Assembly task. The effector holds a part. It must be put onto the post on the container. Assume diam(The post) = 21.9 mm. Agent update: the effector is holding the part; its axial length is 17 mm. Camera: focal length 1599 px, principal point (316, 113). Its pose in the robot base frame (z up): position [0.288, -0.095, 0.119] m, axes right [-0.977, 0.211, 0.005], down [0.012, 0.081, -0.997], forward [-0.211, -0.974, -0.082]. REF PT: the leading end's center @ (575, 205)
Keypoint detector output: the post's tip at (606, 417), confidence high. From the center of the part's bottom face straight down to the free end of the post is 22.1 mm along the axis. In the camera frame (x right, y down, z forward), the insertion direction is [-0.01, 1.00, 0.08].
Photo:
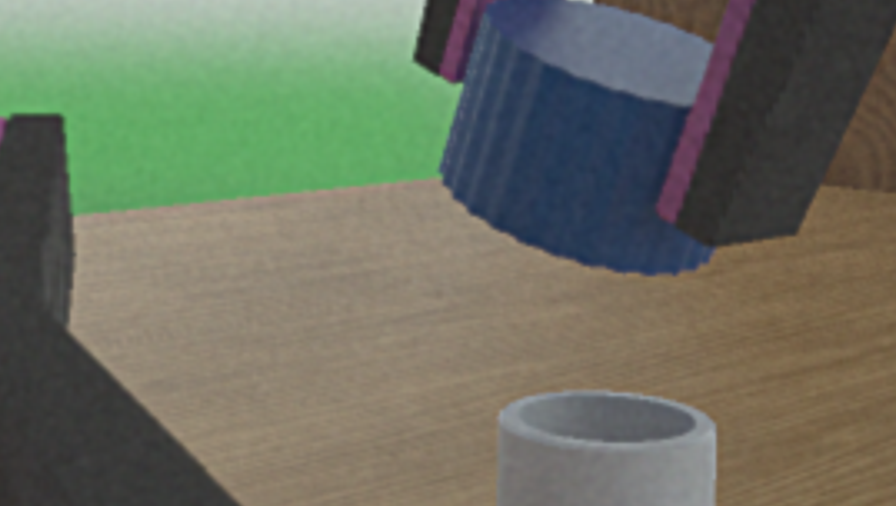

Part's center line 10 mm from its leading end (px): (605, 114)
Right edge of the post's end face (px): (711, 422)
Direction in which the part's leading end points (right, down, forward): [-0.23, 0.91, 0.35]
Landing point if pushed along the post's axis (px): (571, 423)
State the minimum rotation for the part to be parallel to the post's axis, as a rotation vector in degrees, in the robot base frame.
[19, 10, 0]
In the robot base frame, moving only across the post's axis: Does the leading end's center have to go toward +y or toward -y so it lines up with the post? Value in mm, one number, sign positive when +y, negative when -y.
-1
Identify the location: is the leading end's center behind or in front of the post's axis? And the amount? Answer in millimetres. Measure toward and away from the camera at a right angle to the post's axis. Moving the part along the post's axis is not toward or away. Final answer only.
3 mm in front
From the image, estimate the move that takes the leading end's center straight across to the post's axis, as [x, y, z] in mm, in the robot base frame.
[-4.3, -1.3, 0.0]
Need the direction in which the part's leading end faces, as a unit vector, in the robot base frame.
[0.17, -0.32, -0.93]
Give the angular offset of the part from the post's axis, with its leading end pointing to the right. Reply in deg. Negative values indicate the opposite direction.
-15.9
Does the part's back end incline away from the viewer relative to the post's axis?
No
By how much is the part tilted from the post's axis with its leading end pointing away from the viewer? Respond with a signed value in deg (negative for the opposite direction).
14.0
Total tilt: 21.0 deg
